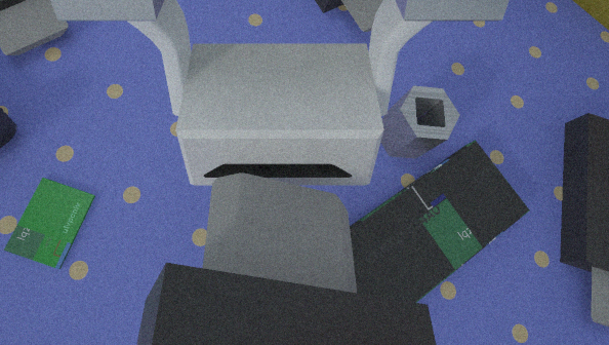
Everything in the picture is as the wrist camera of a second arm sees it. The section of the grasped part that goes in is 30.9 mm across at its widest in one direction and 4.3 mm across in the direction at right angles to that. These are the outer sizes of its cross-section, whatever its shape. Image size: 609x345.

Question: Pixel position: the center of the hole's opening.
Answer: [277, 170]
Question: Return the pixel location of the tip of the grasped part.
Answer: [286, 188]
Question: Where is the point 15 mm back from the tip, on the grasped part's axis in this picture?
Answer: [287, 258]
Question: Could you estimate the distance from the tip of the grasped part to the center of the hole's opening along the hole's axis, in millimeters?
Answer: 2.6
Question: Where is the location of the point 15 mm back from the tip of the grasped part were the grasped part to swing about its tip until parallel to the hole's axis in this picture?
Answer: [287, 258]
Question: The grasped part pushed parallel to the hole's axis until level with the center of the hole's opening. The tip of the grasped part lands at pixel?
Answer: [286, 177]
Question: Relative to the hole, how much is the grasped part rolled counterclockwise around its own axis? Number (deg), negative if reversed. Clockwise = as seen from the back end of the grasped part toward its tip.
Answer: -22
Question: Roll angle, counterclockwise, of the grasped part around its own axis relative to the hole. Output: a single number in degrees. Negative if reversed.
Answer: -22
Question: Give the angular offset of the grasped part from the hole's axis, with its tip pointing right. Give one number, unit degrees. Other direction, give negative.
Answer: 0
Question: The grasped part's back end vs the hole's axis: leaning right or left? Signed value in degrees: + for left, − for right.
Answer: 0
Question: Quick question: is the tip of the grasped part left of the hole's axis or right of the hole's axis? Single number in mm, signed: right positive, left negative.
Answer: 1.9
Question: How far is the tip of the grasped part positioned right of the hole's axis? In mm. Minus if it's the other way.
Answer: 1.9
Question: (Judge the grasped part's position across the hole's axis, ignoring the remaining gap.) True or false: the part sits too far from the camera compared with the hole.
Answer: True
